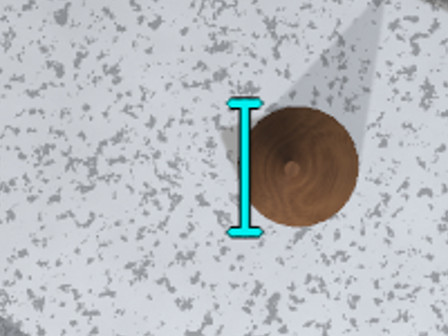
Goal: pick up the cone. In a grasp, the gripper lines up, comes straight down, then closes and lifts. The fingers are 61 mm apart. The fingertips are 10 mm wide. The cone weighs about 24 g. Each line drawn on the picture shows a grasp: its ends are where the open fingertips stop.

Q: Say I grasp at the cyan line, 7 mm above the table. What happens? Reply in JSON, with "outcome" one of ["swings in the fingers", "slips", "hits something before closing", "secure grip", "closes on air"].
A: {"outcome": "slips"}
